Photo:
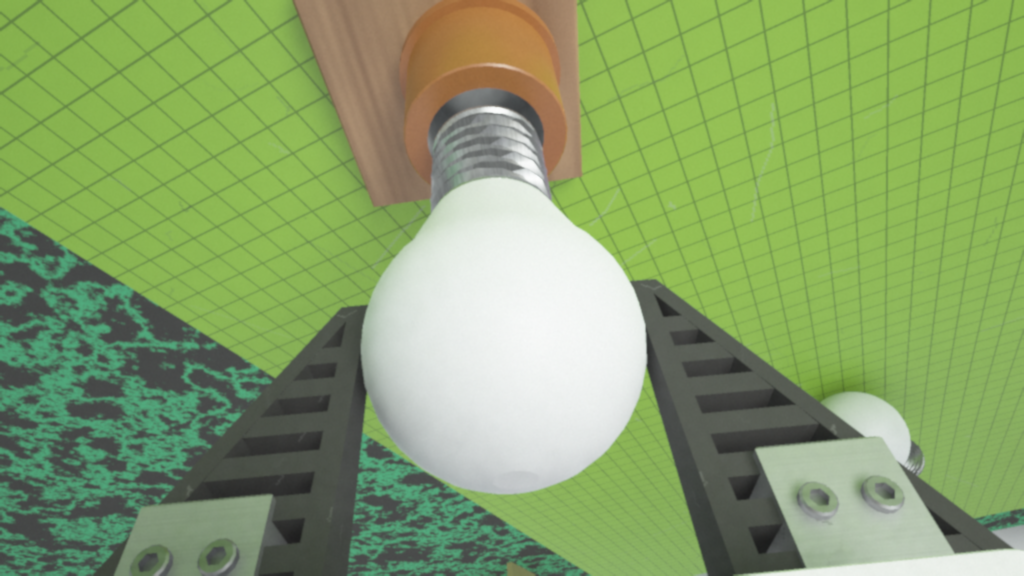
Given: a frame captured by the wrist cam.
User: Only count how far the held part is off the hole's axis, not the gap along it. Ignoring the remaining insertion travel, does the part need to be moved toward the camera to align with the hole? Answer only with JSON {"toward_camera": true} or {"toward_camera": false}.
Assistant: {"toward_camera": true}

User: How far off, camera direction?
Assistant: 0.8 mm too far from the camera.
